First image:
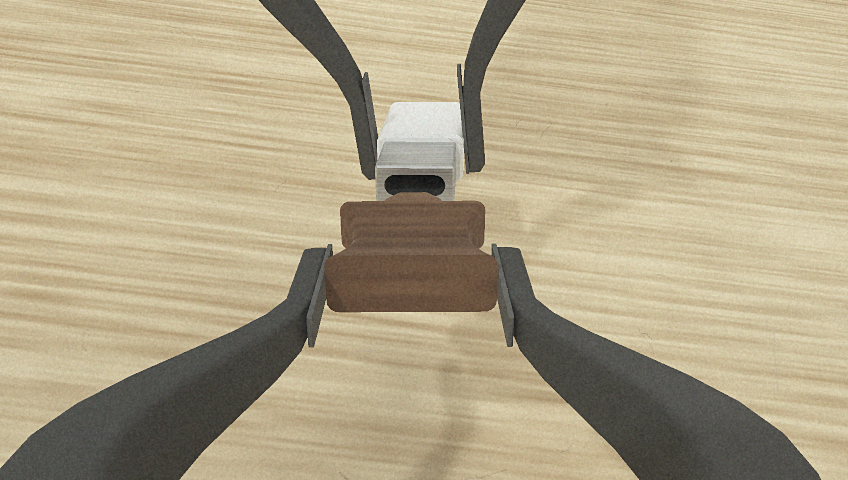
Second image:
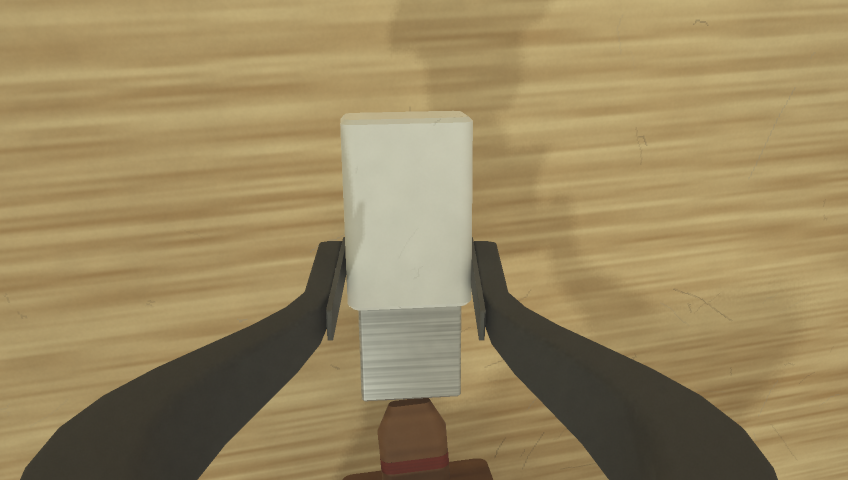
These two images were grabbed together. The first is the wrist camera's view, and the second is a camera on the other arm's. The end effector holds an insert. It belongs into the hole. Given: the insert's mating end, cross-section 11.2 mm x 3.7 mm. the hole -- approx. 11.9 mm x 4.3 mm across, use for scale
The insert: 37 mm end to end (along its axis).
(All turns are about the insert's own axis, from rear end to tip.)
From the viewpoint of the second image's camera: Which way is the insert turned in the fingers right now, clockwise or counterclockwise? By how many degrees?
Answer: 0°

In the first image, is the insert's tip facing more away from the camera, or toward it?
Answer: away

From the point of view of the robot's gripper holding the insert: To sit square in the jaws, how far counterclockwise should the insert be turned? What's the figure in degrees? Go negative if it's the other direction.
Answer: 0
